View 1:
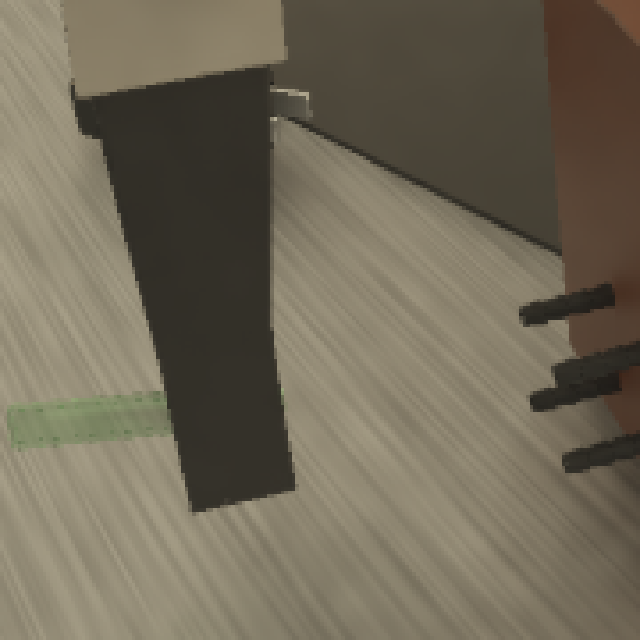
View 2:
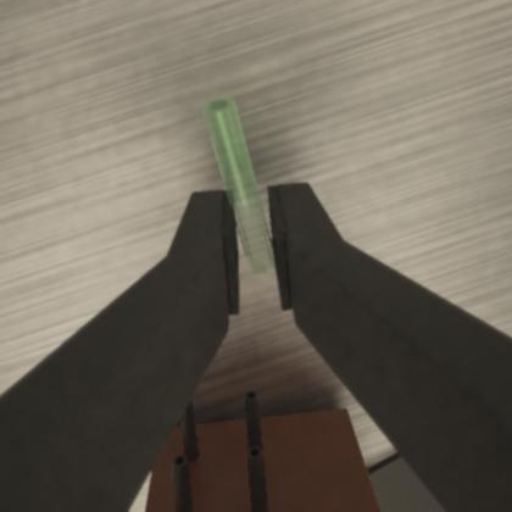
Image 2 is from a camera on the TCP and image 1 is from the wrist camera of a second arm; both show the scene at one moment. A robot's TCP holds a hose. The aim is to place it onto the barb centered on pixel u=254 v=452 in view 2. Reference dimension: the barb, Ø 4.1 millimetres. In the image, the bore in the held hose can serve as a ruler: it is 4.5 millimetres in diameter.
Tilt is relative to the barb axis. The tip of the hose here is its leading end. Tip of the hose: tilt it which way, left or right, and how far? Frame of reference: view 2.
8.9° to the left

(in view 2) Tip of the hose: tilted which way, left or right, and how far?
8.9° to the right

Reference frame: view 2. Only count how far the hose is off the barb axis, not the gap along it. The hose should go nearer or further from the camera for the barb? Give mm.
Nearer, 8.0 mm.

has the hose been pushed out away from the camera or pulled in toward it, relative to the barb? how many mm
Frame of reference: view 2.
pushed out away from the camera, 8.0 mm

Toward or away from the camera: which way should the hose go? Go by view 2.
Toward the camera

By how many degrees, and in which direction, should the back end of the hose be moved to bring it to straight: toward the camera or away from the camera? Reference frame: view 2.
17.9°, away from the camera

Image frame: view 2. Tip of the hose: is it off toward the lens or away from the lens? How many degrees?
Away from the lens, 17.9°

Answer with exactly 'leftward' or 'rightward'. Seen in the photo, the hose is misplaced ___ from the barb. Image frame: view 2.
rightward
